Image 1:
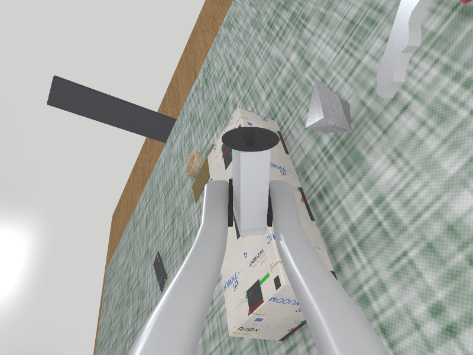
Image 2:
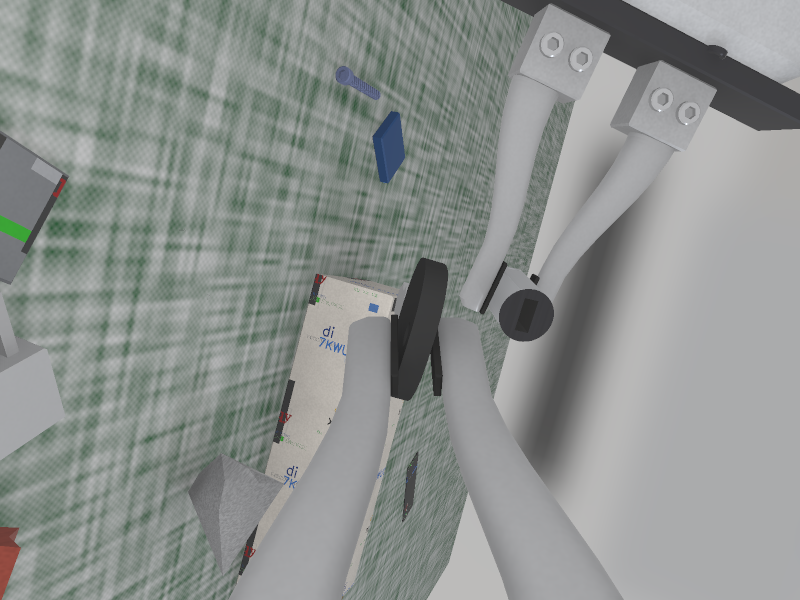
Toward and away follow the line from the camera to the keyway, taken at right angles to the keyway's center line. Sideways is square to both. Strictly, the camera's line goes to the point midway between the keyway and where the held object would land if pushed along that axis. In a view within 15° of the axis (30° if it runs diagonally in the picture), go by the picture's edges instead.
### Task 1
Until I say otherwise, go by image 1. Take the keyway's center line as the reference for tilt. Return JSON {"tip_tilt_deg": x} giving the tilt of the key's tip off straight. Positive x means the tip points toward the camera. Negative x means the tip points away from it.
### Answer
{"tip_tilt_deg": -5}
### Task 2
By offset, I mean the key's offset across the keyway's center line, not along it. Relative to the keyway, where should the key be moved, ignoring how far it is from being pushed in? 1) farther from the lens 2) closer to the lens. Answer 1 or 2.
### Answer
2
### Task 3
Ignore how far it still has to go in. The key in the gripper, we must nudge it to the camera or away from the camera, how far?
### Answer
To the camera, 12 mm.
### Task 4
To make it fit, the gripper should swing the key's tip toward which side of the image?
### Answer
Right
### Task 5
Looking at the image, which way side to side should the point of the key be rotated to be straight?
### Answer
Right
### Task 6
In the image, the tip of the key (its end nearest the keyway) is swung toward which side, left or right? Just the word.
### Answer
left
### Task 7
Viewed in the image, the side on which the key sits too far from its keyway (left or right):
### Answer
Right
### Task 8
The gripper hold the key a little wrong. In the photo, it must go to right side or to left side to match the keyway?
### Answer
Left side
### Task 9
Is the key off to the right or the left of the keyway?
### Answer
It's off to the right.
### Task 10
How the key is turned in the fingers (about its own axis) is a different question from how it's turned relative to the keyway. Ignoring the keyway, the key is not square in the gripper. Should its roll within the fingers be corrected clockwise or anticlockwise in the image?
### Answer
Anticlockwise
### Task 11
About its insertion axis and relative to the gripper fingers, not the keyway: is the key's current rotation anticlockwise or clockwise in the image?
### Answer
clockwise
